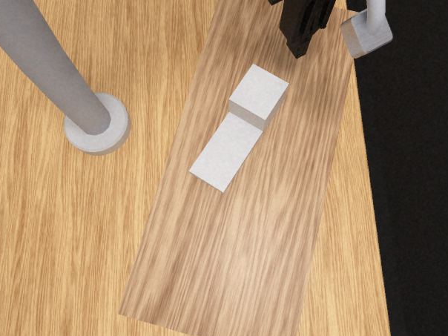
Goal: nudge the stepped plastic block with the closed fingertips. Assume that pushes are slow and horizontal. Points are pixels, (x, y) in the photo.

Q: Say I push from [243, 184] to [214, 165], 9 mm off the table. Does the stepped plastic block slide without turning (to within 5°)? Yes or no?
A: No

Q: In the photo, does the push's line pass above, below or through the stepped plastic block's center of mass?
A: Below it

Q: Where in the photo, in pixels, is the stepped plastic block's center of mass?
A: [248, 115]

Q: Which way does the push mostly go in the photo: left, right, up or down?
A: left
